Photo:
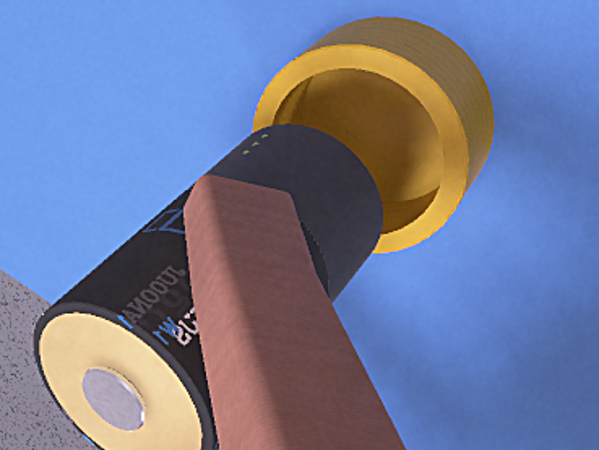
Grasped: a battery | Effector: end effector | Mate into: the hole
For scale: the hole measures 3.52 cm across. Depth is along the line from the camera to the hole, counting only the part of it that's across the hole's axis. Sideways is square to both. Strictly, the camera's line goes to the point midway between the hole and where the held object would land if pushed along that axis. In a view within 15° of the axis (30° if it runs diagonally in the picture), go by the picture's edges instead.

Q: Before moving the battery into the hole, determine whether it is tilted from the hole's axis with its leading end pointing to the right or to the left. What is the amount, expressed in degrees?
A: 0 degrees
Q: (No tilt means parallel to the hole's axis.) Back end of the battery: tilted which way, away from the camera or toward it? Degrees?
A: Away from the camera, 4°
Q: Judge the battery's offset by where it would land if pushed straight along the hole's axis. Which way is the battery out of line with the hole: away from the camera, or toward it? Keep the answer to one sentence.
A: It is out of line away from the camera.
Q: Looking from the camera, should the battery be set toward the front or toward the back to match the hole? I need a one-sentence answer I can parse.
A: It should be set toward the front.
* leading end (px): (301, 202)
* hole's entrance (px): (351, 156)
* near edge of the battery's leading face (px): (351, 149)
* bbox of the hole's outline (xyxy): [270, 68, 443, 235]
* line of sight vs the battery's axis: 40 degrees
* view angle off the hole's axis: 32 degrees
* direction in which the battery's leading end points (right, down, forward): [0.58, -0.54, 0.62]
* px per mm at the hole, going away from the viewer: 4.5
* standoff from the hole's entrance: 10.8 mm
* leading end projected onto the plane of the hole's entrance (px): (324, 178)
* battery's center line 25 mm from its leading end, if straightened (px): (242, 264)
